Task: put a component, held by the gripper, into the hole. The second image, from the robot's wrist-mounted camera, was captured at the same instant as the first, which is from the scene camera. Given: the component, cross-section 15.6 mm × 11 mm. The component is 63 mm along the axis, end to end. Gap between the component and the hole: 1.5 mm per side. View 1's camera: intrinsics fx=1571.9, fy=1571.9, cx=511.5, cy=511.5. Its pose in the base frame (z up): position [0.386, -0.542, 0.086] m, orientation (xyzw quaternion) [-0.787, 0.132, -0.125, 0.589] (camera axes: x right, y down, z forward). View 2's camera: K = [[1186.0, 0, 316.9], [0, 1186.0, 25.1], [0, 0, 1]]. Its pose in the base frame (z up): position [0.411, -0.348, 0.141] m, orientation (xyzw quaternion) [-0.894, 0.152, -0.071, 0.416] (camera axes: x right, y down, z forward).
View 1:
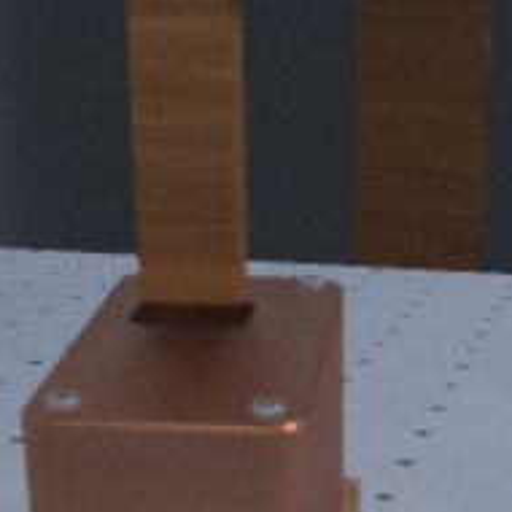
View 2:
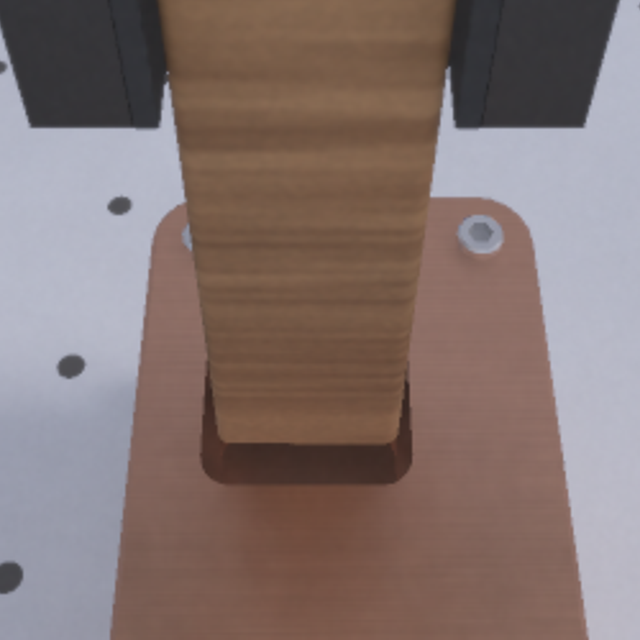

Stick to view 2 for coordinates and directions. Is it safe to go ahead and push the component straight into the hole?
Yes. It's lined up and straight, so guide it straight in.
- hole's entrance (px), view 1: x=193, y=312
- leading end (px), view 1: x=194, y=293
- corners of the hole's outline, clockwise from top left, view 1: x=143, y=297, x=257, y=302, x=246, y=328, x=125, y=323
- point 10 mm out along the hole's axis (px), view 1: x=191, y=251
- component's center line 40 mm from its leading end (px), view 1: x=185, y=33
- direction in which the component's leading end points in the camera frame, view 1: [-0.05, 0.91, 0.41]
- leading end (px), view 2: x=308, y=383
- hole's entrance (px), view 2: x=306, y=406
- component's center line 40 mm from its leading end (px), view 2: x=307, y=108
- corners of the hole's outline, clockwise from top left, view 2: x=208, y=335, x=406, y=335, x=414, y=485, x=198, y=485
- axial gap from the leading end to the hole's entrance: 2.9 mm
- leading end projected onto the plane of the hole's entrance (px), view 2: x=308, y=397
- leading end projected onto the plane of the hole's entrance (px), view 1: x=195, y=310
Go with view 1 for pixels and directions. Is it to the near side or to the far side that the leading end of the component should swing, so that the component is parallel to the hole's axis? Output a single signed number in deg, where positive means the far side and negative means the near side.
0
